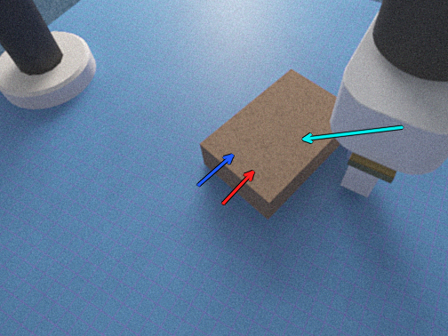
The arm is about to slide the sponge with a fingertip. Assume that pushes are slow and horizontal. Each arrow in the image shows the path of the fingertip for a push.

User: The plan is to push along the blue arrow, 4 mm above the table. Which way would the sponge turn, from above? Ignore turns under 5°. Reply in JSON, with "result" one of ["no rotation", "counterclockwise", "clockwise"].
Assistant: {"result": "clockwise"}
